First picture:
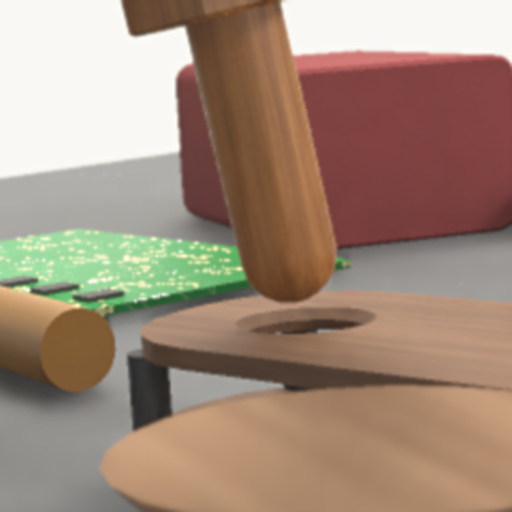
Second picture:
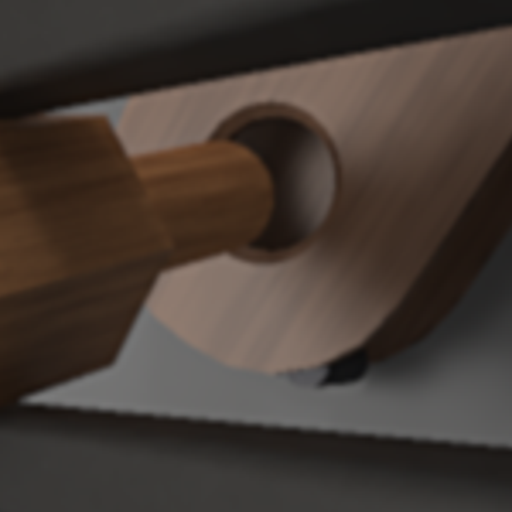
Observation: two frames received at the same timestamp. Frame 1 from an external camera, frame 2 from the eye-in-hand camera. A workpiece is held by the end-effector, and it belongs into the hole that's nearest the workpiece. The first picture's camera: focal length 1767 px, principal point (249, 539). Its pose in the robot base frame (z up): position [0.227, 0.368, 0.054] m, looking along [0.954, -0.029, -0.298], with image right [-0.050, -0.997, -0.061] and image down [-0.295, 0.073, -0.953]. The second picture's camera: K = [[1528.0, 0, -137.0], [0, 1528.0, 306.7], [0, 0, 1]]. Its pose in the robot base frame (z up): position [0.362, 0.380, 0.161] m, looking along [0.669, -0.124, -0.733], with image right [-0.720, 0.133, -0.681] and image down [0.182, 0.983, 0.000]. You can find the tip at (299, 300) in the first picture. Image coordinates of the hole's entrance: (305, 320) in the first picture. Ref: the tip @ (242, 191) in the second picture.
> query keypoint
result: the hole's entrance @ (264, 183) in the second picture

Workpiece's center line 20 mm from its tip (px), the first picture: (260, 134)
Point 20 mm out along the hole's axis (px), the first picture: (296, 149)
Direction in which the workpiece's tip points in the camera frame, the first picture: [0.23, 0.94, 0.27]
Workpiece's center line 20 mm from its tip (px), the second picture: (138, 216)
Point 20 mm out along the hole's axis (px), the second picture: (161, 170)
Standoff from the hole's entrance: 2.1 mm
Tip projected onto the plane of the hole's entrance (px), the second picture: (252, 192)
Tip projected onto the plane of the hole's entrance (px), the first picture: (299, 318)

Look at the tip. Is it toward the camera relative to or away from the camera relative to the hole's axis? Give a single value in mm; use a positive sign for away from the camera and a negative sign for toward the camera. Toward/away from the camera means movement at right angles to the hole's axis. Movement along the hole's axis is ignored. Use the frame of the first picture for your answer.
1.5

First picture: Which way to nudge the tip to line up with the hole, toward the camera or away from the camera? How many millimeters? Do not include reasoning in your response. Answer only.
1.5 mm toward

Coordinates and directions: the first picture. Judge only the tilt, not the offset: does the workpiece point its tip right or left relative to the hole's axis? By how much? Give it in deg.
10° right

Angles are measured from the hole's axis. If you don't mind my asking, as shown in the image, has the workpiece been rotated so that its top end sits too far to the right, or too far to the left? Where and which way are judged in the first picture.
Its top end sits 10° too far to the left.

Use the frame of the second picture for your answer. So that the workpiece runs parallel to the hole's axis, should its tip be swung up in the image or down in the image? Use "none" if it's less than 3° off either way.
Down

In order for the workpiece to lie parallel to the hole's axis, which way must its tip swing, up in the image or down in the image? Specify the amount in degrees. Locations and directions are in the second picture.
10° down
